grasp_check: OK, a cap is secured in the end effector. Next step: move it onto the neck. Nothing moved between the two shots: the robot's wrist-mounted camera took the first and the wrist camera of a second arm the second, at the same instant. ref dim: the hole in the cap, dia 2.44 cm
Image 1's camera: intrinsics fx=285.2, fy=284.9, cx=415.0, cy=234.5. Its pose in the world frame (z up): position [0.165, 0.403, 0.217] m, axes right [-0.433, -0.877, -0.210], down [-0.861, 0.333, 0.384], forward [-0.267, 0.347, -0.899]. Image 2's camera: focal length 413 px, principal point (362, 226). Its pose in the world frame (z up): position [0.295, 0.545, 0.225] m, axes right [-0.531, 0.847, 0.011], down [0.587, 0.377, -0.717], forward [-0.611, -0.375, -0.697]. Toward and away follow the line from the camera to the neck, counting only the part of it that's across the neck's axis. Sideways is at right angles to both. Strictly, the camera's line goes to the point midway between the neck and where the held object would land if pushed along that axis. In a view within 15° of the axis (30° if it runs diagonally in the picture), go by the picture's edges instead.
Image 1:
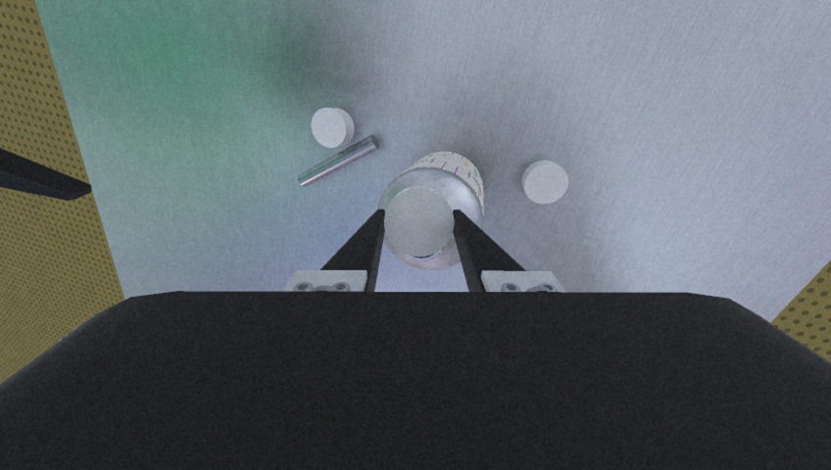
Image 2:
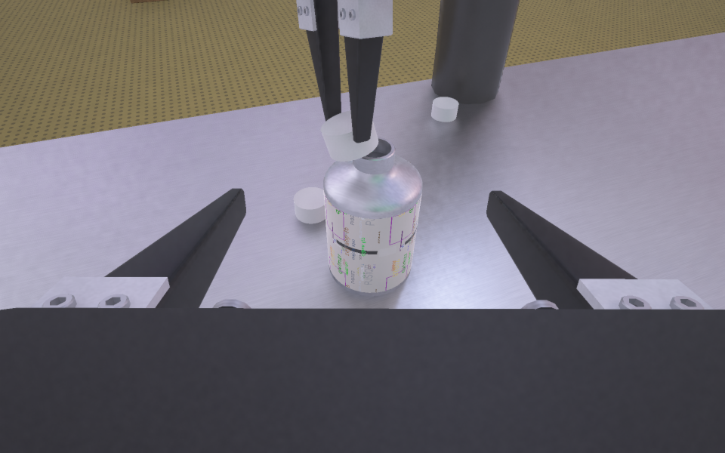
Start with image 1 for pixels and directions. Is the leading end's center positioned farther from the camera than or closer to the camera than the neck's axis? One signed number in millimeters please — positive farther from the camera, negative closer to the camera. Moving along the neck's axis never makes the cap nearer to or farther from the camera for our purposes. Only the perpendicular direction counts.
-11.5
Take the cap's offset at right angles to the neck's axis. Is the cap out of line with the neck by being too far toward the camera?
Yes
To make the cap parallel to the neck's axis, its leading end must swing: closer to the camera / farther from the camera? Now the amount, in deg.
16° closer
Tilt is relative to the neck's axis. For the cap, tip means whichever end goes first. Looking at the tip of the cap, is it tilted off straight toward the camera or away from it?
Away
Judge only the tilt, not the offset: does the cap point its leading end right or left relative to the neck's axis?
left
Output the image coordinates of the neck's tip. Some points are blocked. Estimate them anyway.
(419, 240)
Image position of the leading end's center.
(418, 217)
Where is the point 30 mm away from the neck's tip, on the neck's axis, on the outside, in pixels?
(403, 272)
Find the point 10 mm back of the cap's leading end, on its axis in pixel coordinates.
(418, 221)
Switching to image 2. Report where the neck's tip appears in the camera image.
(374, 147)
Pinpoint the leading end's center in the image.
(354, 147)
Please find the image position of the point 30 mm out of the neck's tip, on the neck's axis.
(375, 96)
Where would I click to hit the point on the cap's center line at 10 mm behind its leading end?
(348, 131)
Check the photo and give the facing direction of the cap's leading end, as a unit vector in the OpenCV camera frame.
[0.27, 0.75, 0.60]
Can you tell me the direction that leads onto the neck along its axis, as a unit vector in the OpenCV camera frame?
[-0.01, 0.72, 0.70]
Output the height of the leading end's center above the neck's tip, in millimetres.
4.0
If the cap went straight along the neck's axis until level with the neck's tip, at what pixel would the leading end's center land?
(354, 154)
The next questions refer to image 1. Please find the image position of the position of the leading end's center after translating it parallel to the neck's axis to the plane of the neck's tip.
(419, 214)
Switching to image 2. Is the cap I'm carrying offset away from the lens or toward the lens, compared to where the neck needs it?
It's offset toward the lens.
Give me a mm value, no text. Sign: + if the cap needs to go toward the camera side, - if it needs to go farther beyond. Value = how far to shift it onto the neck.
-6.7
